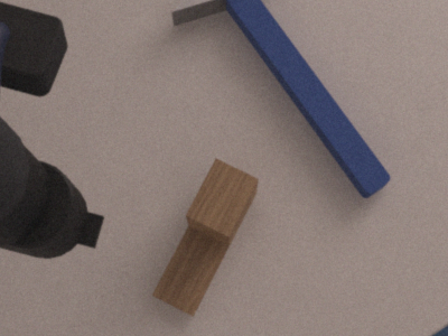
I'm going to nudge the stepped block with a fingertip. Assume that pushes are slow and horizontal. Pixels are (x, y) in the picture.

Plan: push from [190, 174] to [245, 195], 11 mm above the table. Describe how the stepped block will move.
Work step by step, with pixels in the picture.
In the picture, it goes mostly right.
The center of mass is at [216, 217].
The push's line passes above the center of mass.
Pushing right, above the center of mass, turns it clockwise.
Answer: It slides, and turns clockwise by about 45° (seen from above).
